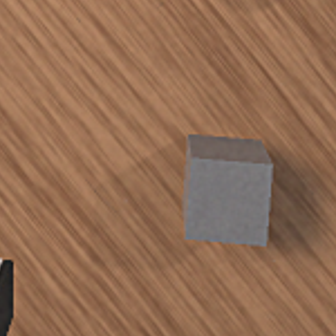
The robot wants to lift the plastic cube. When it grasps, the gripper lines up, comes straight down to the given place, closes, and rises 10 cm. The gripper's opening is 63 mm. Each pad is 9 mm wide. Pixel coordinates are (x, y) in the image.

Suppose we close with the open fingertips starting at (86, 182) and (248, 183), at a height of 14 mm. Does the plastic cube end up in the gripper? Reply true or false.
false
